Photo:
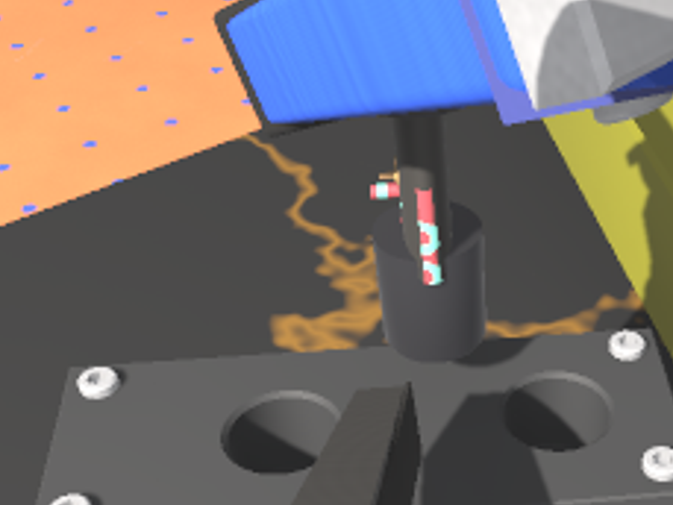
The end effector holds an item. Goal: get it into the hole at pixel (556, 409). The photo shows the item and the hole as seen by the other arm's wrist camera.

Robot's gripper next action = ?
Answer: Move the item 18.8 mm right and 8.0 mm toward the camera. Then push it straight in.
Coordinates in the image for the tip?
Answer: (435, 331)
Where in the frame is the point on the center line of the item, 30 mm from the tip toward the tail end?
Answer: (421, 159)
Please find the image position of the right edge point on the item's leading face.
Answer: (484, 330)
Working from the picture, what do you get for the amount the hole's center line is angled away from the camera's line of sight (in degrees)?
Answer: 47 degrees
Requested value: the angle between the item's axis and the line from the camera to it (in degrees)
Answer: 51 degrees
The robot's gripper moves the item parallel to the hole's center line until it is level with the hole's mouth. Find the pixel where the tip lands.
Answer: (438, 376)
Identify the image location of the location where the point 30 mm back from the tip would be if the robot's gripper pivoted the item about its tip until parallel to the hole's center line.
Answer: (425, 159)
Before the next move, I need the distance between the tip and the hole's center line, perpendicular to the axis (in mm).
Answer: 20.4 mm
